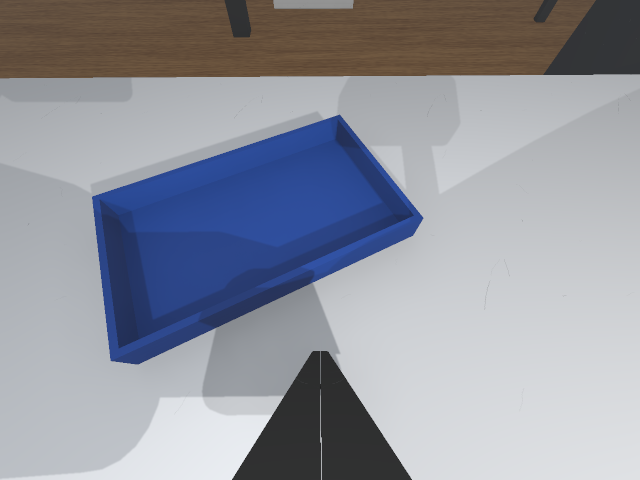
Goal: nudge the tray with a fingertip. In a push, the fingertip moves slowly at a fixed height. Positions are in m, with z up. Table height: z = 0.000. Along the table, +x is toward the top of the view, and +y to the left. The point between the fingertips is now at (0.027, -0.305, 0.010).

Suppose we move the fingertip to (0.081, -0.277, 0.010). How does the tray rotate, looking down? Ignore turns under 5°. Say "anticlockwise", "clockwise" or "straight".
straight

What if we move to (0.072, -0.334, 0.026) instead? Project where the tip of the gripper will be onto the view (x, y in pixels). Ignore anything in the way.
(374, 257)
